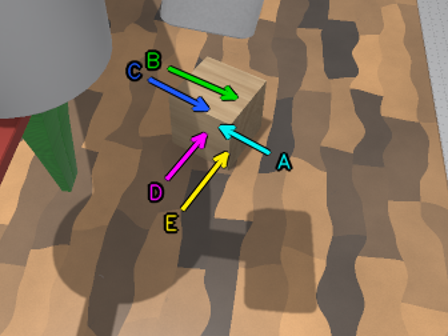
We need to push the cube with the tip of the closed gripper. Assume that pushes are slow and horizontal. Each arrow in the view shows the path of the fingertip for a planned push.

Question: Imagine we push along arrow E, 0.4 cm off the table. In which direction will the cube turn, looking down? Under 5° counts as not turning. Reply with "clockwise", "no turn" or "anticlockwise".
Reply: anticlockwise
